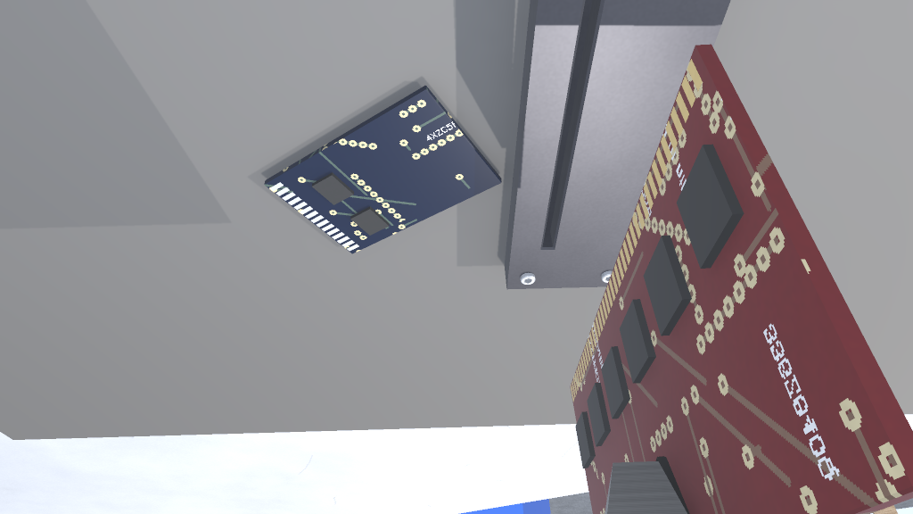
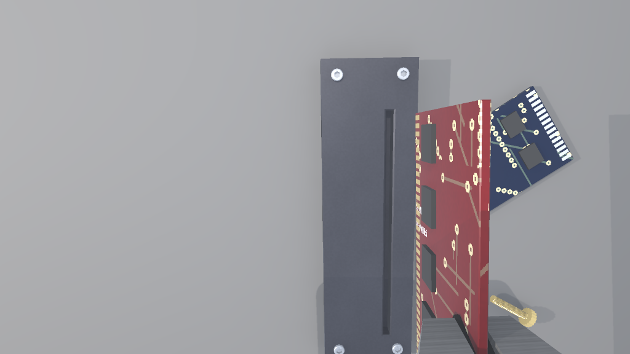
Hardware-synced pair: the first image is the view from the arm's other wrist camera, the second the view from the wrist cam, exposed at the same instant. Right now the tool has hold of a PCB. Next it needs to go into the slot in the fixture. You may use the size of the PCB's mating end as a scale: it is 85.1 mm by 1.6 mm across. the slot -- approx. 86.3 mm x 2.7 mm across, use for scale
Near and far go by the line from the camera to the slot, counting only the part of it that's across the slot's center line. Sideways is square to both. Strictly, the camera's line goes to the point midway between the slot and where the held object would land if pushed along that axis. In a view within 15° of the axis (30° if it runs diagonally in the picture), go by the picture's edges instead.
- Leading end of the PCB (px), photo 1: (613, 279)
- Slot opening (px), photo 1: (572, 113)
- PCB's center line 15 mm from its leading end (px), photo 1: (635, 367)
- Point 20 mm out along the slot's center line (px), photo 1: (590, 180)
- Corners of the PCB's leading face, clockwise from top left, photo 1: (688, 61), (704, 60), (578, 381), (571, 381)
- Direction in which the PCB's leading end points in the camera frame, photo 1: [-0.05, -0.81, 0.58]
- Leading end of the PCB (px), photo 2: (419, 276)
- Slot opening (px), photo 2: (388, 228)
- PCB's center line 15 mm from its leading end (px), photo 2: (435, 300)
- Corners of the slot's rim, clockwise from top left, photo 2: (386, 113), (393, 112), (390, 332), (383, 333)
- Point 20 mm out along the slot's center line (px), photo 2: (400, 247)
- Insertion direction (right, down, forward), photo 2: [-0.01, -0.17, 0.98]
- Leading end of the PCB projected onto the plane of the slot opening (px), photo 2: (388, 227)
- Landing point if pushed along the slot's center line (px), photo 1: (572, 114)

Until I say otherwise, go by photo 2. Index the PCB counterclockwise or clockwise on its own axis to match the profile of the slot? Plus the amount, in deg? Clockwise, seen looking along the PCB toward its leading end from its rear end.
Clockwise, 1°

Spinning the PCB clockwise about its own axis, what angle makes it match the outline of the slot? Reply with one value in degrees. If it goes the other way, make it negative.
1

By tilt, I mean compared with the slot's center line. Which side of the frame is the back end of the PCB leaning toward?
Left

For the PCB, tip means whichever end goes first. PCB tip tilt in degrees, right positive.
2

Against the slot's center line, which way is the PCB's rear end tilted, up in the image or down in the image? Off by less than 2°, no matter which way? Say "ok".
Up

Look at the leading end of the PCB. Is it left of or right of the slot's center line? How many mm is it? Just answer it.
Right, 0.1 mm

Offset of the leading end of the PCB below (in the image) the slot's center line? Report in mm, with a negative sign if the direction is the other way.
-0.4

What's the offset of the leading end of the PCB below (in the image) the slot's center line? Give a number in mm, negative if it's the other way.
-0.4
